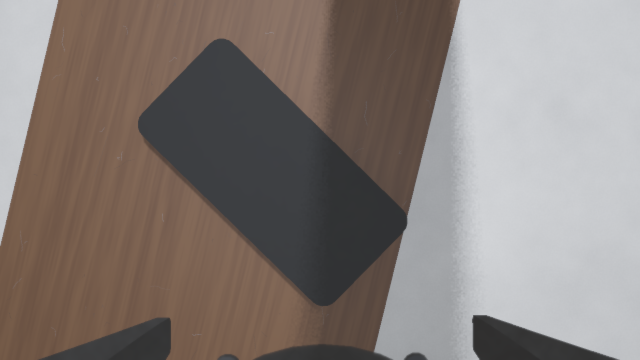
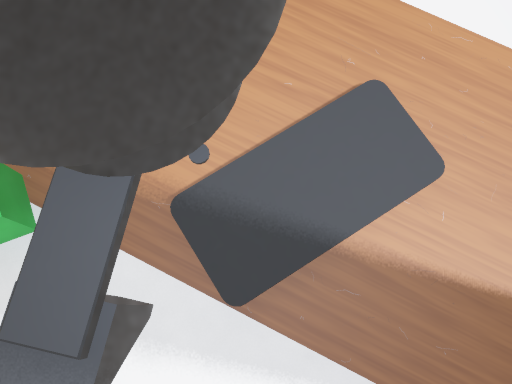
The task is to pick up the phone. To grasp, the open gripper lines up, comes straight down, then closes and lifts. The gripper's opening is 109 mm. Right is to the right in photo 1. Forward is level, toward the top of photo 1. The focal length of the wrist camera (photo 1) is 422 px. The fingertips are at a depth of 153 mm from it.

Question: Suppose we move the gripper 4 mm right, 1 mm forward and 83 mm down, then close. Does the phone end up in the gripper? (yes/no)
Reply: no

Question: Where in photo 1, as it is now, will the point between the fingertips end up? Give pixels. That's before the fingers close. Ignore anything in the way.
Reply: (328, 276)

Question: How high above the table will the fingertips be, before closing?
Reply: 7 mm

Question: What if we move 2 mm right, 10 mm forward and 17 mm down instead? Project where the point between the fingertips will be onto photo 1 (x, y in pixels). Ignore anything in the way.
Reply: (325, 292)

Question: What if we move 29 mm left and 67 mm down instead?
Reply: (265, 285)

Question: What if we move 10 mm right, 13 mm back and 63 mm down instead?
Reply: (339, 313)

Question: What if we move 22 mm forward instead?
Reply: (321, 273)

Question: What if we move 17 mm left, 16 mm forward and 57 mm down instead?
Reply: (286, 257)

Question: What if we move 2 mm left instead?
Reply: (315, 333)

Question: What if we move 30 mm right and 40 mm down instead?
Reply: (387, 300)
